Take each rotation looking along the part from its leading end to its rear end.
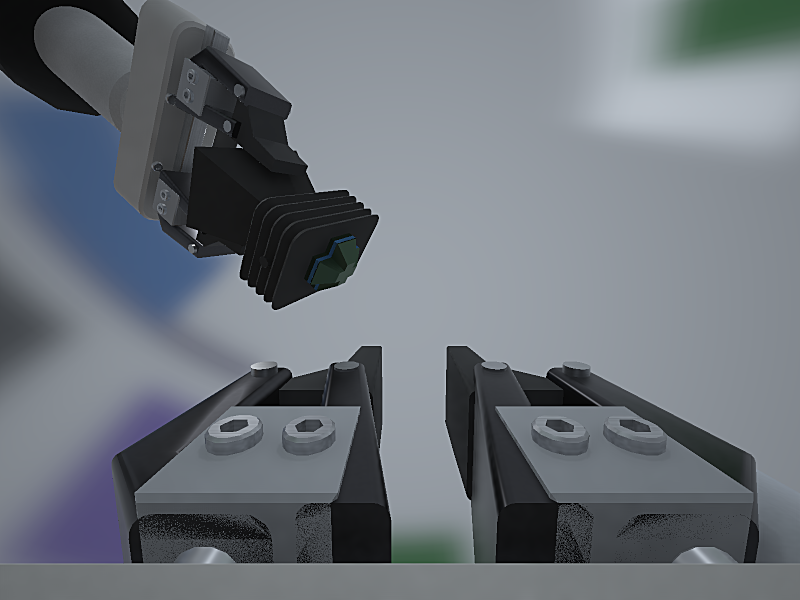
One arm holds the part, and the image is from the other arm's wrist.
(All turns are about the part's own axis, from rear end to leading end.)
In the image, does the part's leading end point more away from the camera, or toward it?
Toward
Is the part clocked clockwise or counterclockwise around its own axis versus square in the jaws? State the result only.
Counterclockwise
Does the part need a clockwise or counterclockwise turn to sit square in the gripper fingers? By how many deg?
Clockwise, 9°
